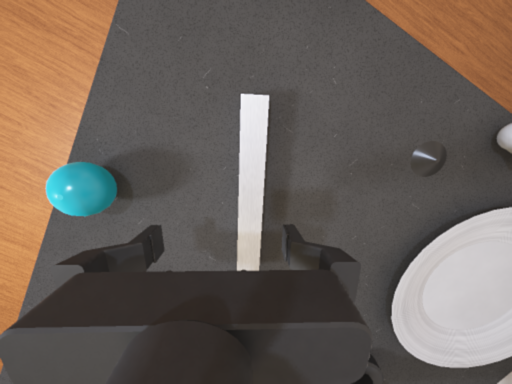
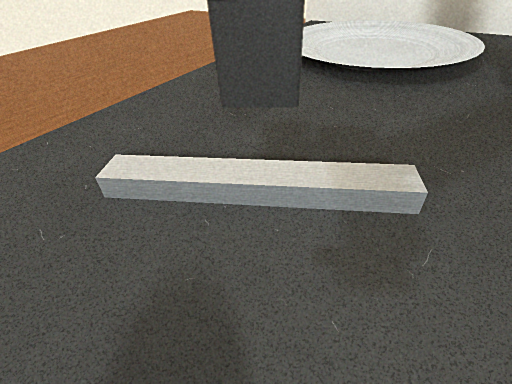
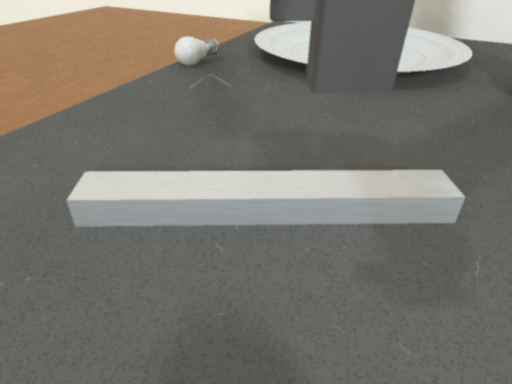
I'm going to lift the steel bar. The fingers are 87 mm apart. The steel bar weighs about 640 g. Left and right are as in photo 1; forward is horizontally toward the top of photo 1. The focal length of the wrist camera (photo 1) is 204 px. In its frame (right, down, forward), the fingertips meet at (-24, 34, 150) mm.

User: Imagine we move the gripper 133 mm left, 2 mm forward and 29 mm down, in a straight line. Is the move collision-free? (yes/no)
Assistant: yes

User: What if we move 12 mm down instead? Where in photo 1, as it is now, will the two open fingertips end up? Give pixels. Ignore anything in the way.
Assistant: (169, 230) and (279, 229)

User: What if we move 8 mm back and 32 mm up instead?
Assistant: (142, 277) and (289, 275)

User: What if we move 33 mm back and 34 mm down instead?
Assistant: (182, 251) and (275, 250)

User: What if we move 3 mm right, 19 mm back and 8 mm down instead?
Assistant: (173, 254) and (283, 253)

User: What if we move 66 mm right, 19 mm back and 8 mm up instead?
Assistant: (254, 266) and (372, 265)

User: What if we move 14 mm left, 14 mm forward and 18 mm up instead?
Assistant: (125, 231) and (265, 230)

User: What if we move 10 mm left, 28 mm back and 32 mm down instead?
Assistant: (169, 248) and (264, 247)

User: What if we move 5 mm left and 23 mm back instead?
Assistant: (160, 265) and (274, 264)
